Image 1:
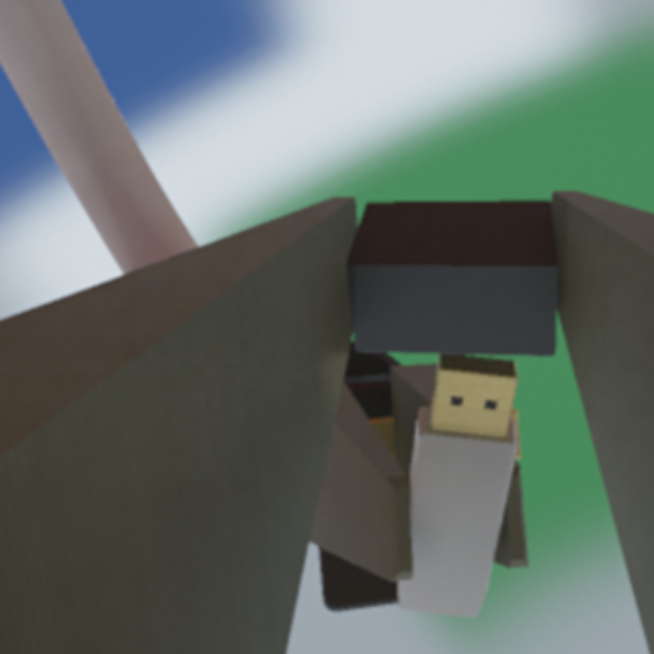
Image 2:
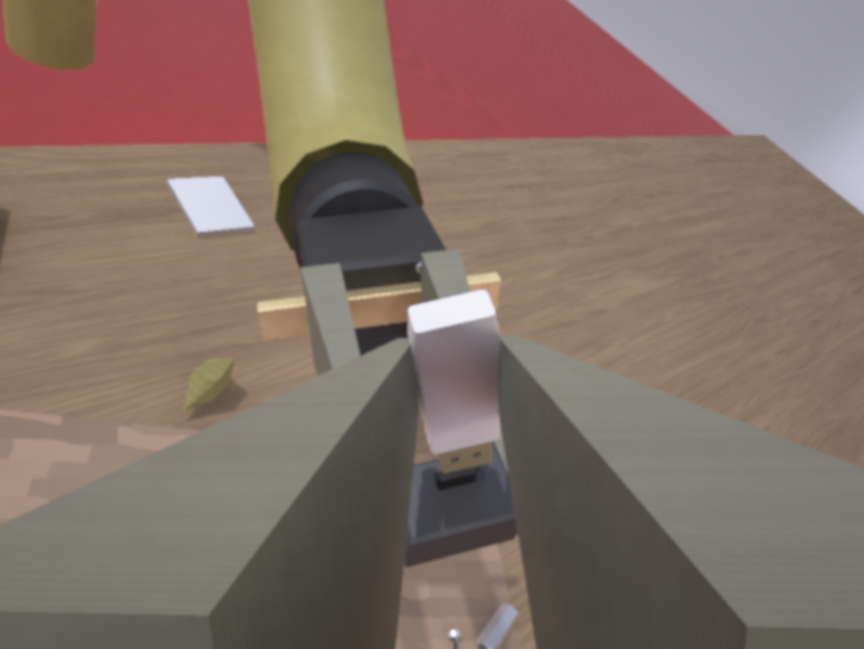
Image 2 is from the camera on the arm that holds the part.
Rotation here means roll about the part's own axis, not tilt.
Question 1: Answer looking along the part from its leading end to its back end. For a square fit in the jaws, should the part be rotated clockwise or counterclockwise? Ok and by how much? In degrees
Counterclockwise, 13°
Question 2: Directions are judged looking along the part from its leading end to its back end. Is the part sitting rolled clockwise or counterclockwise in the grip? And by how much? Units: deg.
Clockwise, 13°
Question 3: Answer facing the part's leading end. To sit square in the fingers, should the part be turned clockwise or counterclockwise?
Counterclockwise
